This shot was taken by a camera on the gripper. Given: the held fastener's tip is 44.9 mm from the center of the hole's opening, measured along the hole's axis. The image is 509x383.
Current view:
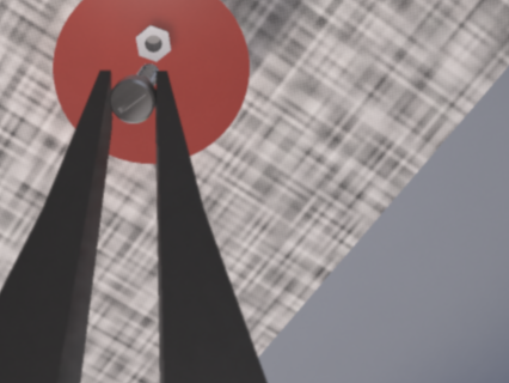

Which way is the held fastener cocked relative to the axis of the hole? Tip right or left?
Right

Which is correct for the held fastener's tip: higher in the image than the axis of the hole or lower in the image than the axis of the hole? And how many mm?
Higher, 1 mm

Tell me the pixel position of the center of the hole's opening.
[153, 43]

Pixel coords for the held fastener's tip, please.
[150, 72]

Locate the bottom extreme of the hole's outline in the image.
[153, 52]

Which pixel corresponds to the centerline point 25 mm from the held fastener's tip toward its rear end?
[133, 99]

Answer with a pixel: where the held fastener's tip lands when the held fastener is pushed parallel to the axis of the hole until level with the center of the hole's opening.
[149, 42]

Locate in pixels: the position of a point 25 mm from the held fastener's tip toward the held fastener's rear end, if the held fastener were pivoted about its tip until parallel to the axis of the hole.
[150, 98]

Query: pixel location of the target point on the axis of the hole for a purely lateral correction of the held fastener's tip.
[154, 75]
